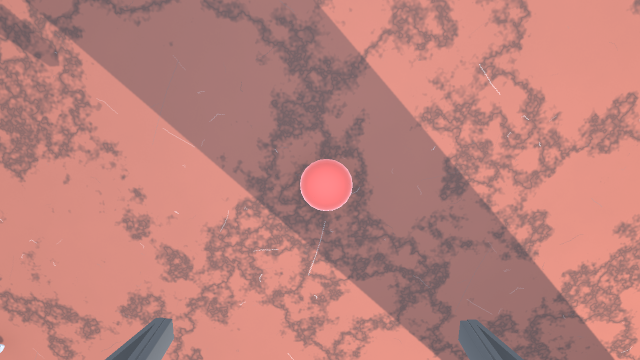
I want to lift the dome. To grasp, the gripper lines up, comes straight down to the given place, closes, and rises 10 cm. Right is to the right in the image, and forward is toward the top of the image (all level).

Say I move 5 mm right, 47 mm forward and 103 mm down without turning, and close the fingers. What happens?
The fingers miss it, and close on air.

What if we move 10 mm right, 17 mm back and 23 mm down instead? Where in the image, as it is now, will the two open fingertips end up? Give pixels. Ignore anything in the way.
(226, 330) and (458, 331)

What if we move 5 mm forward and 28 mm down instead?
(200, 271) and (432, 272)

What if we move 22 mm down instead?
(197, 290) and (436, 291)

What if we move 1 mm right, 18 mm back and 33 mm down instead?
(211, 316) and (427, 317)

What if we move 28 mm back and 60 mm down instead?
(226, 302) and (407, 303)

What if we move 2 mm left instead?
(167, 327) and (452, 329)

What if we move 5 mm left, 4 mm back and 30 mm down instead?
(191, 290) and (416, 291)
